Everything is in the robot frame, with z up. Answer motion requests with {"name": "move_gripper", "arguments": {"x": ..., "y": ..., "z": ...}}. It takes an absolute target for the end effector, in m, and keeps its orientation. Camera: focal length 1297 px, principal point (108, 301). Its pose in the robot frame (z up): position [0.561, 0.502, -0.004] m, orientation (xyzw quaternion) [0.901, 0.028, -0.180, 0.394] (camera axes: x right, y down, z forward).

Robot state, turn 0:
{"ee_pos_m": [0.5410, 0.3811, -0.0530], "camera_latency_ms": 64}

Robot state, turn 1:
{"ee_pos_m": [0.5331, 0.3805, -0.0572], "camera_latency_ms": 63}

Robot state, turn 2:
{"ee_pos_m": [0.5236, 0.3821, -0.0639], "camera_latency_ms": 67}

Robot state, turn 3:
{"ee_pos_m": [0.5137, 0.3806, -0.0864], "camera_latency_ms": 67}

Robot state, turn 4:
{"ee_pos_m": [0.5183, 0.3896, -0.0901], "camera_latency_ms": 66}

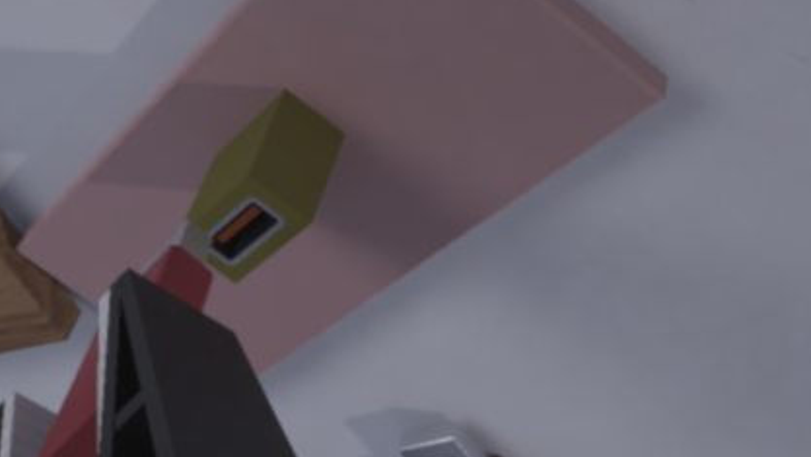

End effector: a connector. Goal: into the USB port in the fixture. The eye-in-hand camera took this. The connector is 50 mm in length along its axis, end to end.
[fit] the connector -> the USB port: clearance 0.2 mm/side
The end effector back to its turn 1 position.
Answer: {"name": "move_gripper", "arguments": {"x": 0.5331, "y": 0.3805, "z": -0.0572}}
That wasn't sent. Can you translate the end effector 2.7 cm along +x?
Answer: {"name": "move_gripper", "arguments": {"x": 0.5453, "y": 0.3896, "z": -0.0901}}
